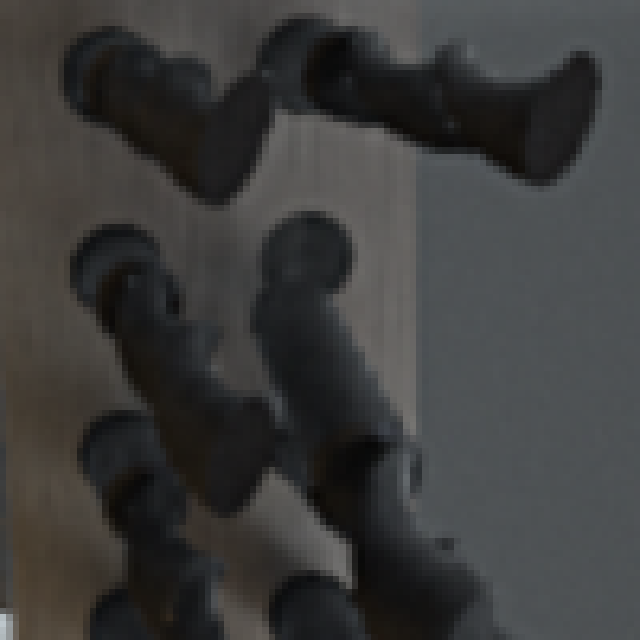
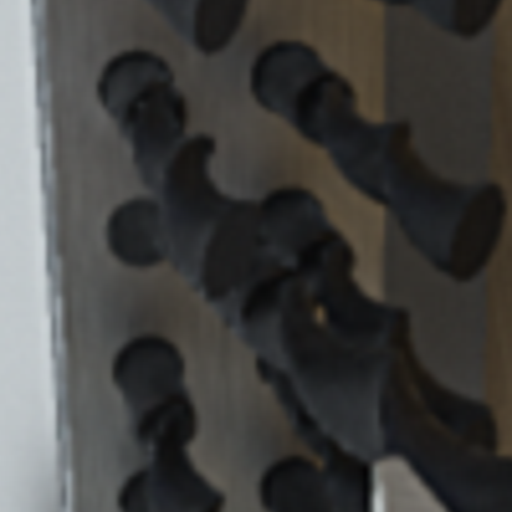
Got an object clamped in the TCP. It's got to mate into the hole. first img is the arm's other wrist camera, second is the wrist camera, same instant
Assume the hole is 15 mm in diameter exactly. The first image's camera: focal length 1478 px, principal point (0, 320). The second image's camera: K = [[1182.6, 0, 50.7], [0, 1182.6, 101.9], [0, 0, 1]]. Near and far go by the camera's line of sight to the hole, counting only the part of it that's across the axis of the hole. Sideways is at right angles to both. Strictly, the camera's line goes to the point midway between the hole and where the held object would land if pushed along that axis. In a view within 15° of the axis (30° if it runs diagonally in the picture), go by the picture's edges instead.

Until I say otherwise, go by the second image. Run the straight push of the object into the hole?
Not yet. Tilt the object's rear end 6.7° left and 4.0° farther from the camera, pivoting on its leading end. Move the object 0.76 cm left and 0.32 cm farther from the camera. Then slide it straight in.
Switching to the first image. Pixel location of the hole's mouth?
(307, 258)
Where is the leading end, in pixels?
(291, 315)
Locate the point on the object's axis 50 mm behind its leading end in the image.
(357, 455)
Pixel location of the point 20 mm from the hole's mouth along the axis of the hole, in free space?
(342, 283)
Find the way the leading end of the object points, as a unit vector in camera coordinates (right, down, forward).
[0.03, -0.33, 0.94]
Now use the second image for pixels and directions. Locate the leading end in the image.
(182, 227)
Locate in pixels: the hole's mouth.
(142, 232)
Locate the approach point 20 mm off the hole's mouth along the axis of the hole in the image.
(155, 268)
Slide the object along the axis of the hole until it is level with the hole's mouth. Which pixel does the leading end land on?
(171, 203)
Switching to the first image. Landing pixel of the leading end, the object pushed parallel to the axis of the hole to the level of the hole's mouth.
(269, 296)
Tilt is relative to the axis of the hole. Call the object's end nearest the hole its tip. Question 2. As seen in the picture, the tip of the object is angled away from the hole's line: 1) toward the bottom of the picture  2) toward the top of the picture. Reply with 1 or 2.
2
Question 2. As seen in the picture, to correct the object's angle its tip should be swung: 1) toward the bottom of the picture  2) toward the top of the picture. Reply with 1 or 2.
1
